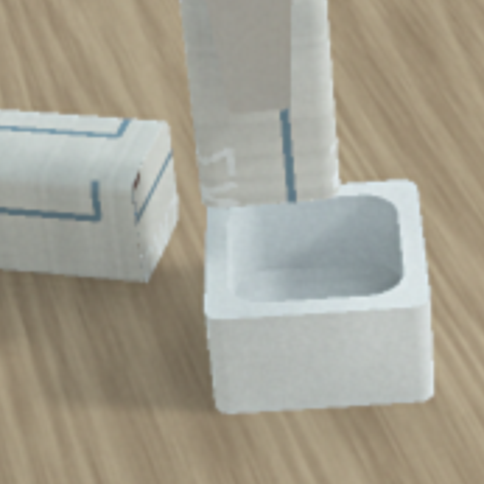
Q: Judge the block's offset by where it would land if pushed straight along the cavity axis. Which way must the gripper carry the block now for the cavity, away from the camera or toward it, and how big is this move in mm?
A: Toward the camera, 6.4 mm.
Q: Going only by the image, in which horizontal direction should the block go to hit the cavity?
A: Rightward
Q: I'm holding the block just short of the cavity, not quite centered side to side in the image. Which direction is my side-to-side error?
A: Leftward.
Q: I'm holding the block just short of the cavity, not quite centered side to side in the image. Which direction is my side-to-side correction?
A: Rightward.
